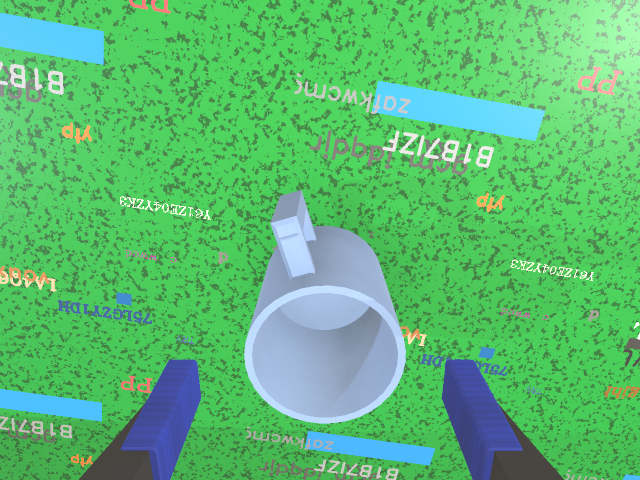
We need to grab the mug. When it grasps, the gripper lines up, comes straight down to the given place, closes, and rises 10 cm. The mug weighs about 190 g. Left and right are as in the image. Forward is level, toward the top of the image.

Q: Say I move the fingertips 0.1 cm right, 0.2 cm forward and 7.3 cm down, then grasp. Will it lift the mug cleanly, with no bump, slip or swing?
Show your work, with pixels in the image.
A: Open fingertips: [240, 284] and [408, 284]
Their height above the table: 5.3 cm
Way in: clear.
The fingers overlap it by 3.1 cm from their tips.
Width at the pads: 6.4 cm
Once gripped, the pads press on it about 20° from head-on.
Weight: about 190 g
Center of mass: [321, 298], 1.7 cm horizontally from the middle of where it's gripped
The pads can hold that.
Answer: Yes.

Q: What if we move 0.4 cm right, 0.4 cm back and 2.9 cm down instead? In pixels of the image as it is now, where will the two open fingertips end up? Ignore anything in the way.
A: [227, 344] and [432, 344]

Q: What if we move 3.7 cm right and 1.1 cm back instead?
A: [306, 405] and [544, 406]
